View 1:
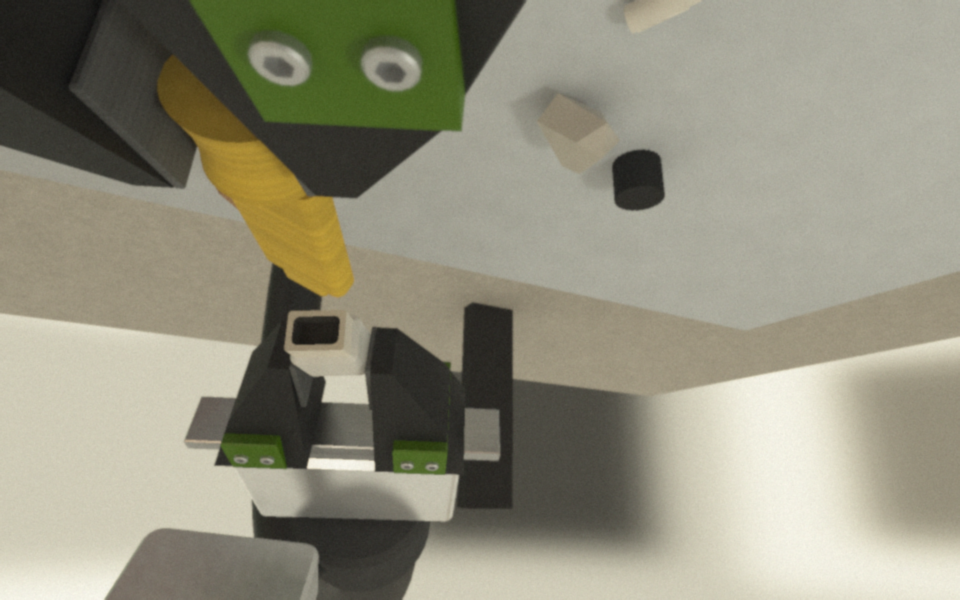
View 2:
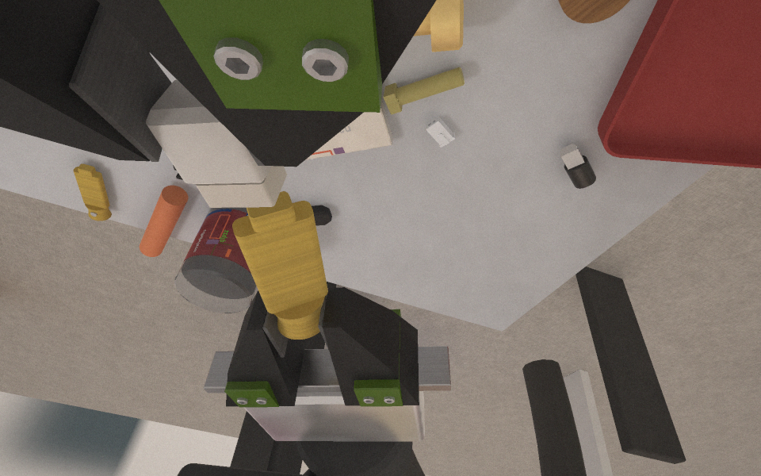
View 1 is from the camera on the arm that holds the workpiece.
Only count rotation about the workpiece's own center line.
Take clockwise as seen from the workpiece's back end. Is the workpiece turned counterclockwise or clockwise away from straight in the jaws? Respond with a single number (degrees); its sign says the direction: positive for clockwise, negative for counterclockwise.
24

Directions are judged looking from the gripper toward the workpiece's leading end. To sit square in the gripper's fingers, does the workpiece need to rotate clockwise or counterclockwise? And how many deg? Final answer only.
Counterclockwise, 24 degrees

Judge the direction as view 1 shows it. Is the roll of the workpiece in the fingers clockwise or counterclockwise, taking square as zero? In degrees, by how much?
Clockwise, 24 degrees
